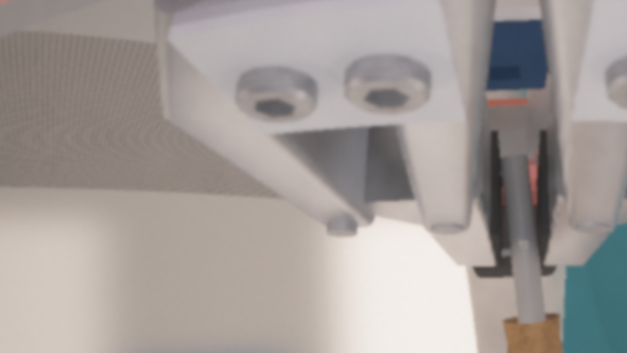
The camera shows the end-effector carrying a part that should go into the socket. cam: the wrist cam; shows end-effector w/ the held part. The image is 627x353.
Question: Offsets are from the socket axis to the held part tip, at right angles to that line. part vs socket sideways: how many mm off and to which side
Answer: 0.7 mm, right

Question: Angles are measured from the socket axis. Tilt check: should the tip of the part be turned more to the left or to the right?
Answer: right

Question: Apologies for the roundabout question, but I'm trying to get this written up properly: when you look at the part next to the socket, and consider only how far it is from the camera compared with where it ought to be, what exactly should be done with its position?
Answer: Move it closer to the camera

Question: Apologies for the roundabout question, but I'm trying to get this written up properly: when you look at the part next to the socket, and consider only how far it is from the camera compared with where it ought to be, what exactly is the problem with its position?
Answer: It's too far from the camera

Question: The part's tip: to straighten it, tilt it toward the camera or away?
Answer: Away, by 8.5°.

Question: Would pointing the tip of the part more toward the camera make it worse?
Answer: Yes
